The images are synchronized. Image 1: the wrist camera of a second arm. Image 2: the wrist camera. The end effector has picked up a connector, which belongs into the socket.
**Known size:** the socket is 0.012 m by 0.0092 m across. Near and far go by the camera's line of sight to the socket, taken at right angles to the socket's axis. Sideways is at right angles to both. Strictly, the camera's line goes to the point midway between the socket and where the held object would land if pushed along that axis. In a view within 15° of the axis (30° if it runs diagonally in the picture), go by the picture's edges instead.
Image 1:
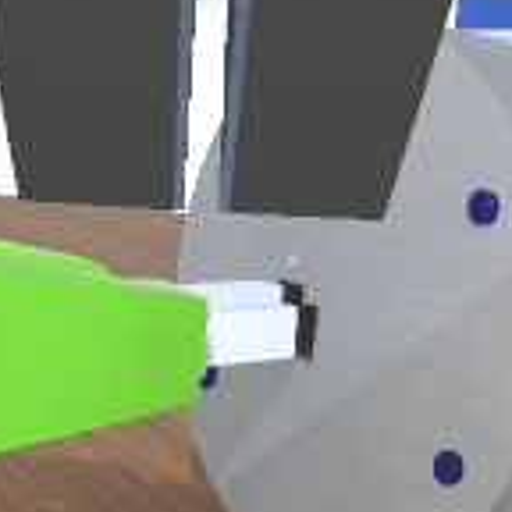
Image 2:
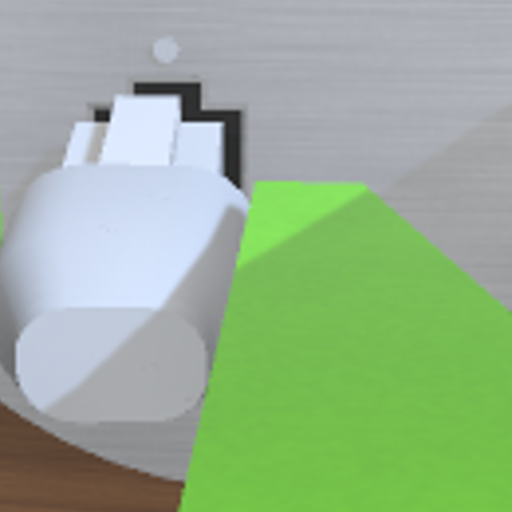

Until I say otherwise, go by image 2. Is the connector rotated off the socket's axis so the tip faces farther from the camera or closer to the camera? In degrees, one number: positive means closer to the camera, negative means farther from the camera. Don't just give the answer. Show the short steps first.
If it were straight, the connector would be seen about 20° from end-on
It's seen about 24° from end-on
Its rear end leans 24 - 20 = 4° farther from the camera, so its tip points closer to the camera
Answer: +4

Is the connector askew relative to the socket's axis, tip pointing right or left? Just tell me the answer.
Left

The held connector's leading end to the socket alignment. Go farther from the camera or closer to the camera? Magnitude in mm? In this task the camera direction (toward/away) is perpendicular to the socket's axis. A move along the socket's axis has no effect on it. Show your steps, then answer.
Image 2: tip at (151, 158), socket at (168, 149)
Image 1: tip at (269, 324), socket at (287, 325)
Let g be the gap along the axis, d the offset away from image 2's camera, and s the offset to the right in image 2
s ≈ -1.1 mm
In image 2 it looks 1.1 mm out along the axis: 0.34 g + 0.94 d + 0.01 s = 1.1
In image 1 it looks 2.3 mm out along the axis: 0.8 g + 0.29 d - 0.53 s = 2.3
Solving: g = 2.0 mm, d = 0.5 mm
Answer: Closer, 0.5 mm
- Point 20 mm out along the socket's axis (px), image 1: (157, 323)
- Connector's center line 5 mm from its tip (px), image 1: (238, 326)
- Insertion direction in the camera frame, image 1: [0.84, 0.12, 0.53]
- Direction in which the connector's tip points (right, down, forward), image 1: [0.82, 0.05, 0.57]
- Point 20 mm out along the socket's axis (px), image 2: (139, 240)
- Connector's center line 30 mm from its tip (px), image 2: (116, 341)
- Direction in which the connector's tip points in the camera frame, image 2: [-0.04, -0.46, 0.89]
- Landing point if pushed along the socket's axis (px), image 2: (153, 150)
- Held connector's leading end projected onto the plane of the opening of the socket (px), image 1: (281, 324)
